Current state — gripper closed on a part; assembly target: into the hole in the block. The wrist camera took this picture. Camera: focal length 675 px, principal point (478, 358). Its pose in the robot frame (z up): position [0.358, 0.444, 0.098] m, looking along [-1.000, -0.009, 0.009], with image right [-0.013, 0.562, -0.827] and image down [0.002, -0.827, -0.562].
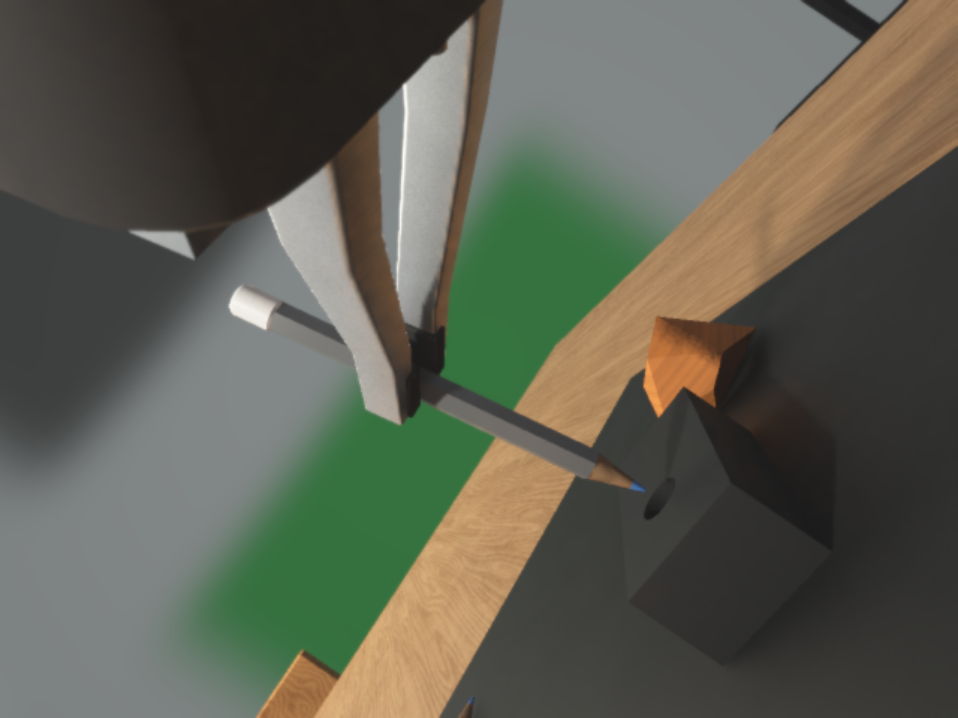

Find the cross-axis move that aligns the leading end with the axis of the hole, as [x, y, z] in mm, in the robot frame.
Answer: [-3.3, 0.4, 0.0]
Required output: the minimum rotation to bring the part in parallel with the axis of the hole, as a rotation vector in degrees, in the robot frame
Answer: [-9, 0, 0]
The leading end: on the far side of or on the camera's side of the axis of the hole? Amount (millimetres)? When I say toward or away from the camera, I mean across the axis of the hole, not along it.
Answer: camera's side, 3 mm
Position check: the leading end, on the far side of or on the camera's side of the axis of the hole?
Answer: camera's side
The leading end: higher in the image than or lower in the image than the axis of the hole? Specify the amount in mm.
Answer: lower, 1 mm
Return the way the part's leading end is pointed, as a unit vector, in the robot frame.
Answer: [0.00, 0.15, -0.99]
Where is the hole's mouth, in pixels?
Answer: (659, 498)
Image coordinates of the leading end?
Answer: (644, 490)
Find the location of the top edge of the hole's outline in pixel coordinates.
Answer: (673, 477)
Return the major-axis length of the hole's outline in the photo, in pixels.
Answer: 51 px
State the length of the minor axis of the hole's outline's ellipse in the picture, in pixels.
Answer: 17 px
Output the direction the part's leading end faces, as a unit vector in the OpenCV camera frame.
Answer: [0.90, 0.43, -0.01]
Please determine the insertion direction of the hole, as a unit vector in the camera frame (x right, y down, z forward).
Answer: [0.83, 0.56, -0.01]
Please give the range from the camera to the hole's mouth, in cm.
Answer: 21.7 cm
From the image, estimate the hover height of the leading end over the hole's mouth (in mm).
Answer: 6 mm
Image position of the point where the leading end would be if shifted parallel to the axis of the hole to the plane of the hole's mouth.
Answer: (661, 501)
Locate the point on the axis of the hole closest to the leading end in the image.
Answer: (642, 486)
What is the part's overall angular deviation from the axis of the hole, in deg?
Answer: 9 degrees
